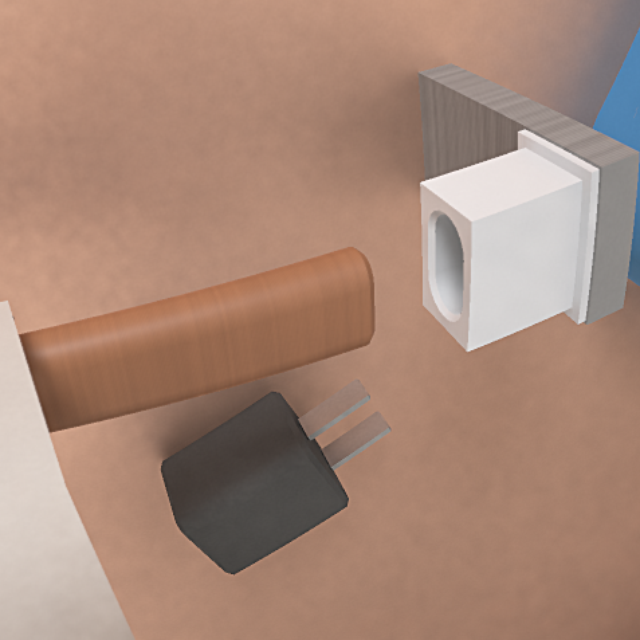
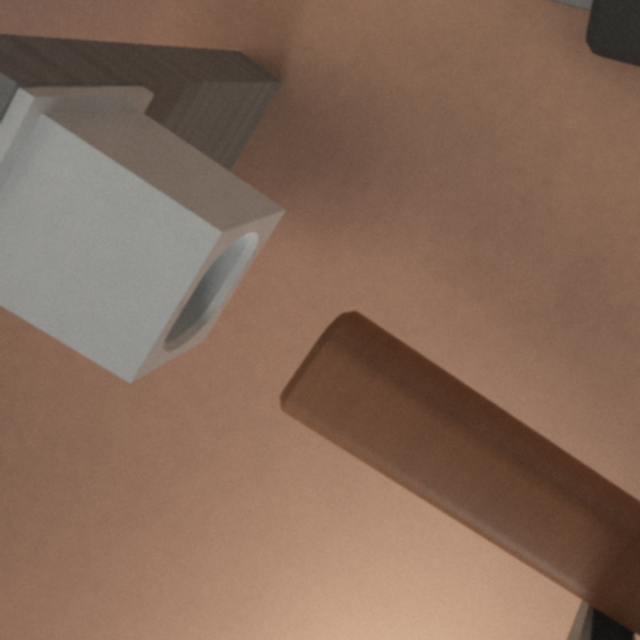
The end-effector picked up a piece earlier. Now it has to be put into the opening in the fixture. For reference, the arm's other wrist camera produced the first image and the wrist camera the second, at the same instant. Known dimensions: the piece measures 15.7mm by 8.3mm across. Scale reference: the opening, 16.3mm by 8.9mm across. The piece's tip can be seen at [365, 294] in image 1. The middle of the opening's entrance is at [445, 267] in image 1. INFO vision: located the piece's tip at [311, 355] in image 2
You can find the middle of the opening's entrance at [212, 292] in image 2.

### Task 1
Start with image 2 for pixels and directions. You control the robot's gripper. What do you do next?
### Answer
It's lined up and straight, so guide it straight in.
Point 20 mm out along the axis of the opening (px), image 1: [323, 308]
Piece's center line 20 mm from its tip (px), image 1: [234, 334]
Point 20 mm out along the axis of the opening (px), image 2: [358, 385]
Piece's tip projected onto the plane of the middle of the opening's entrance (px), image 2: [212, 291]
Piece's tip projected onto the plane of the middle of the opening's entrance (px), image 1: [445, 267]
